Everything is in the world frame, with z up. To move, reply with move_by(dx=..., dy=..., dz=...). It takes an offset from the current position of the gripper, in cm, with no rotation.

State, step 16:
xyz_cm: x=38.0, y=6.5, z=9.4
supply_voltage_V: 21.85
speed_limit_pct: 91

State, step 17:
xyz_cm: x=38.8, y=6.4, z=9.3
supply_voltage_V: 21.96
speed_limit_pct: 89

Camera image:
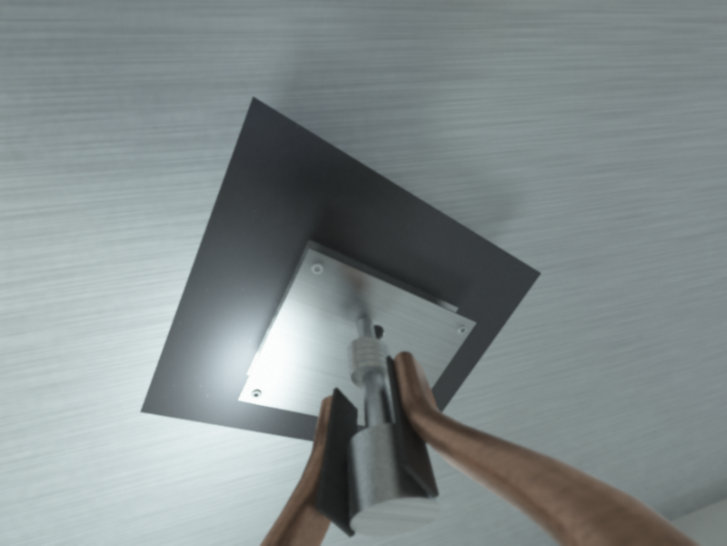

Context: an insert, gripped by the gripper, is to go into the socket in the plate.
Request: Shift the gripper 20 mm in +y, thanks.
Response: move_by(dx=0.0, dy=2.0, dz=0.0)
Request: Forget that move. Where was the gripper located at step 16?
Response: x=38.0, y=6.5, z=9.4
